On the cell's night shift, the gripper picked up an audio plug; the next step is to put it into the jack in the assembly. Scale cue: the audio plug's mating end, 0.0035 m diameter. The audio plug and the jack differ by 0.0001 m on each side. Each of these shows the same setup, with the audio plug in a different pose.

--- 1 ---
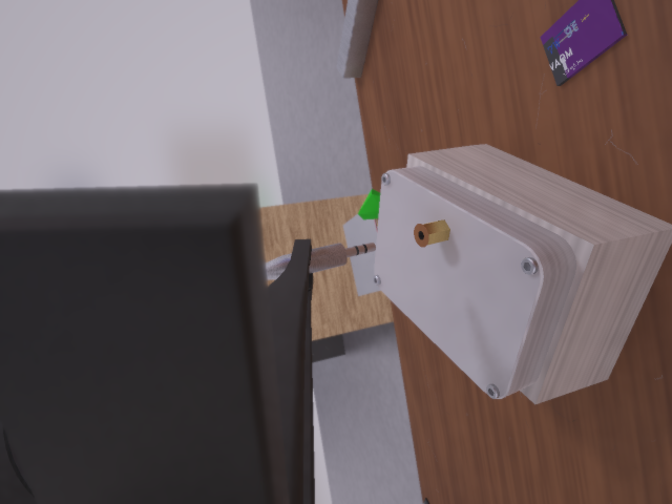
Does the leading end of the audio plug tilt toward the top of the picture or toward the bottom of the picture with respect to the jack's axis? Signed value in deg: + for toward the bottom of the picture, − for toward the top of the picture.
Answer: 0.0
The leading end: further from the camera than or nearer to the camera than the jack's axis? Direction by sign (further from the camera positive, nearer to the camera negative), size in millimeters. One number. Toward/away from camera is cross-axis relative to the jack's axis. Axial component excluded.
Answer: 0.0
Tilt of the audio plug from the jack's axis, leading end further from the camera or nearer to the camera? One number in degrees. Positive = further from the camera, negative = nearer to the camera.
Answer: 0.0
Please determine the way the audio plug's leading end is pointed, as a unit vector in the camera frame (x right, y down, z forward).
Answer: [0.89, -0.20, 0.41]

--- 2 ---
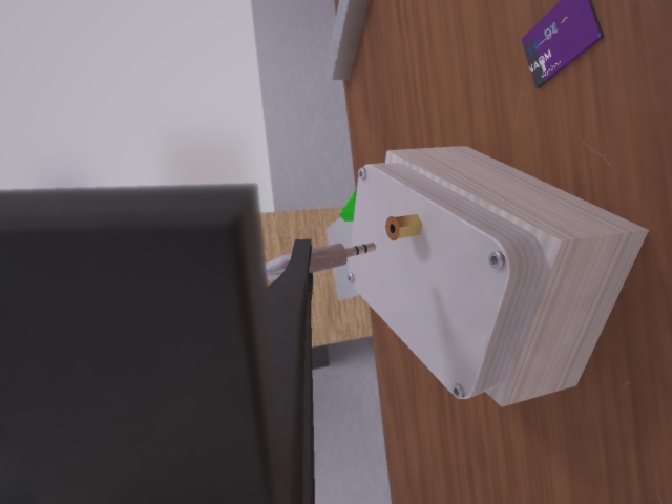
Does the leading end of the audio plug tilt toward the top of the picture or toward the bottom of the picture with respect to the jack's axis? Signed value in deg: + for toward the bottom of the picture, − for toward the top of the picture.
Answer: -3.1
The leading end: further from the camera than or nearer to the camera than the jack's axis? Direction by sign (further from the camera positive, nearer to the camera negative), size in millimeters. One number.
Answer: -1.6
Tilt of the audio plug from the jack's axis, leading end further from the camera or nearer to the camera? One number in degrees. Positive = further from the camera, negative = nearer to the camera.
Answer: -1.5
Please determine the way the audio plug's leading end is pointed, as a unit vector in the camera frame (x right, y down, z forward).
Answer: [0.89, -0.20, 0.41]

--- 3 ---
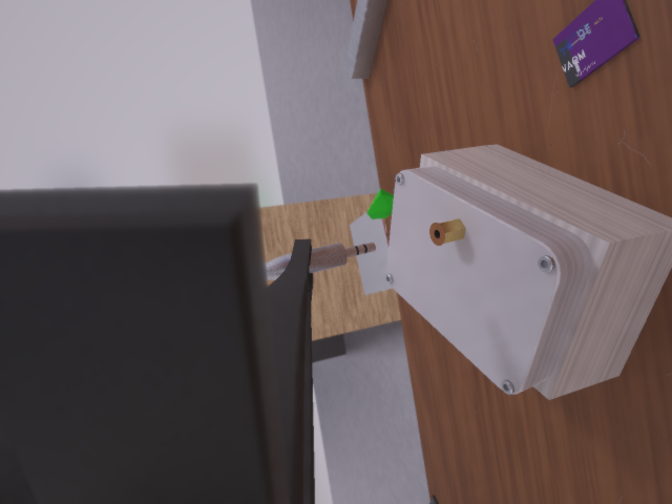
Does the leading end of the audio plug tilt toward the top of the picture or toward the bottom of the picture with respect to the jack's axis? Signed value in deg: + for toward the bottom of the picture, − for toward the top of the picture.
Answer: 0.0
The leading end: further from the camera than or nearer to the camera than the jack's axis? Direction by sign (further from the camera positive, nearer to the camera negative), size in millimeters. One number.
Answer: -0.2
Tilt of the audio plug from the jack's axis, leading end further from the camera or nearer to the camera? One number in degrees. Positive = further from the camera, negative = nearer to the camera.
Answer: 0.0
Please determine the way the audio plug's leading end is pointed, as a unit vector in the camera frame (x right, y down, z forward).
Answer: [0.89, -0.20, 0.41]
